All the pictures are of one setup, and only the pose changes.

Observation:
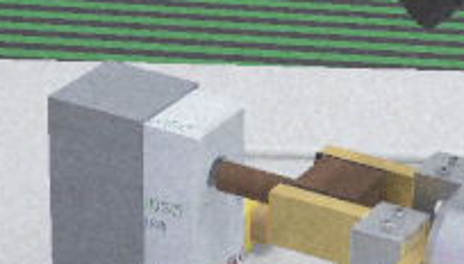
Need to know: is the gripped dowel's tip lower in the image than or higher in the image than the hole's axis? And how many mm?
0.0 mm

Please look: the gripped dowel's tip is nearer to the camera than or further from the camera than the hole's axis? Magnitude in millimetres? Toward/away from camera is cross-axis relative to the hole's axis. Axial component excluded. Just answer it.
0.0 mm

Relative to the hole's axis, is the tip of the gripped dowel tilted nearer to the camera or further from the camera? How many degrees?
0 degrees

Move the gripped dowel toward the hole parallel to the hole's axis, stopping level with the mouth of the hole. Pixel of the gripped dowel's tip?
(218, 174)

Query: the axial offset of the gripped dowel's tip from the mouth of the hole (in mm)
1.7 mm

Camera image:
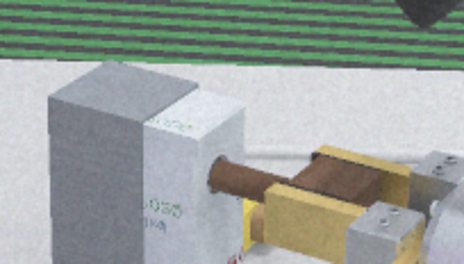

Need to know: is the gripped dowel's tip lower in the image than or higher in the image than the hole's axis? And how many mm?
Lower, 0.2 mm

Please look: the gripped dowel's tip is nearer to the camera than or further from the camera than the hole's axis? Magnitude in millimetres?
Further, 0.1 mm

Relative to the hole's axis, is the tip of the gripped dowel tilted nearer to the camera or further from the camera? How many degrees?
0 degrees

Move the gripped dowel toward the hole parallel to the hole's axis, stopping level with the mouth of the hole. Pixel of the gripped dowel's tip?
(218, 174)

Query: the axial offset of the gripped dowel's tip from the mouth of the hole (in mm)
0.2 mm

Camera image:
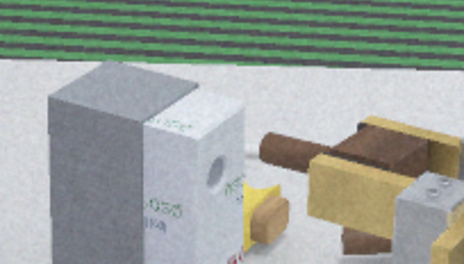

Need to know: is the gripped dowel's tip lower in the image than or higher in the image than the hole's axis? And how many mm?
Higher, 12.5 mm

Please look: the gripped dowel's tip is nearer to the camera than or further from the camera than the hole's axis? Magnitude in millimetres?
Nearer, 7.9 mm

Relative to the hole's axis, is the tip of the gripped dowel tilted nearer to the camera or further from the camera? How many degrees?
Further, 7 degrees

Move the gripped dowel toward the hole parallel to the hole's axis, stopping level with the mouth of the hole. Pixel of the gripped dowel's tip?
(217, 134)

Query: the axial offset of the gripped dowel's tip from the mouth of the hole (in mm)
18.8 mm

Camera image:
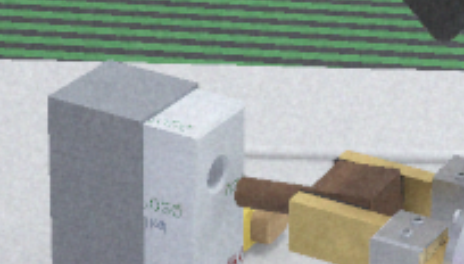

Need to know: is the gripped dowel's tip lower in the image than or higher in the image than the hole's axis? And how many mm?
Lower, 3.3 mm

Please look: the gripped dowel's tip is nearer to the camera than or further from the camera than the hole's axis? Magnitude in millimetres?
Further, 10.5 mm

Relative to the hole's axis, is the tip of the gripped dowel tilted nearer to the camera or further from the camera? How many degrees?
Further, 2 degrees

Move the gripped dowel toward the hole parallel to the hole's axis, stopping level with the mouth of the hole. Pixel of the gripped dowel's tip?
(229, 188)

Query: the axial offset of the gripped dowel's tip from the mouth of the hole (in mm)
4.9 mm

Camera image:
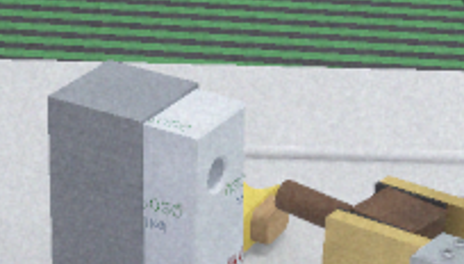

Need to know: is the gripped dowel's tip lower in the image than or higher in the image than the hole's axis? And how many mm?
Lower, 0.5 mm

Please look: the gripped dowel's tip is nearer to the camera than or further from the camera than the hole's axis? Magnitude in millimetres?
Nearer, 1.8 mm

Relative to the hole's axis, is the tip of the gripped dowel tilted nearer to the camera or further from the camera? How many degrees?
Further, 4 degrees

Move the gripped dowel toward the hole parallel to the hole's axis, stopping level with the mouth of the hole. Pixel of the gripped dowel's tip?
(215, 175)

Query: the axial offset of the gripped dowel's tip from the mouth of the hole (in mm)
25.7 mm

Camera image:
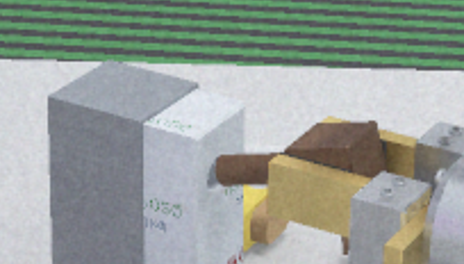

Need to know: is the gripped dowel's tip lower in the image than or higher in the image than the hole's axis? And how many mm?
Higher, 1.7 mm

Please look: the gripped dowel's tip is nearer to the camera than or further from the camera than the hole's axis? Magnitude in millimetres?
Nearer, 3.3 mm

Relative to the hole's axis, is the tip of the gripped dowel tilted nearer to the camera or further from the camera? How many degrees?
Further, 7 degrees

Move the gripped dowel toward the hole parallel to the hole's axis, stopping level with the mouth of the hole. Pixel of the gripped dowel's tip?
(215, 167)

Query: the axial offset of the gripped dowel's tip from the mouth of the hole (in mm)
3.3 mm

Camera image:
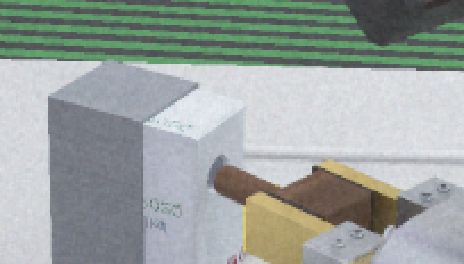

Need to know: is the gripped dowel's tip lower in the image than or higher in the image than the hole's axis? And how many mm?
Lower, 1.0 mm

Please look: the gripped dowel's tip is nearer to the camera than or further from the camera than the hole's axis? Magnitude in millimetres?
Nearer, 2.3 mm

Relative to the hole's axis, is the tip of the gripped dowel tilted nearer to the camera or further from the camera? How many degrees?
Further, 13 degrees

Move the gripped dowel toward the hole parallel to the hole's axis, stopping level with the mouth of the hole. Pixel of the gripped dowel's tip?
(214, 176)

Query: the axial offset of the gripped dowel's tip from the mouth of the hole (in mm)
4.2 mm

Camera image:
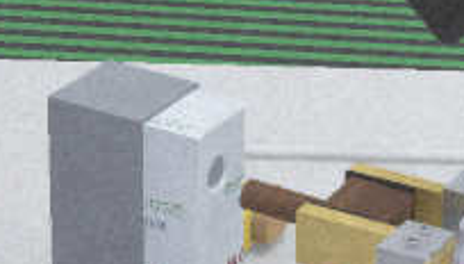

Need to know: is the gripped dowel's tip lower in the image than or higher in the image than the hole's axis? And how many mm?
Lower, 3.4 mm

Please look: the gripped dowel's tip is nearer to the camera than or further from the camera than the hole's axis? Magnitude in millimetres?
Further, 2.0 mm

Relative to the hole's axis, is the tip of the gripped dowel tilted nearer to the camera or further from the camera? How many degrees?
Nearer, 4 degrees

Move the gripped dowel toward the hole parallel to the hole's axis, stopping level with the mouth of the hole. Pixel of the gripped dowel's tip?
(217, 185)

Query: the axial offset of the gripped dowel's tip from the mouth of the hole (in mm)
11.0 mm
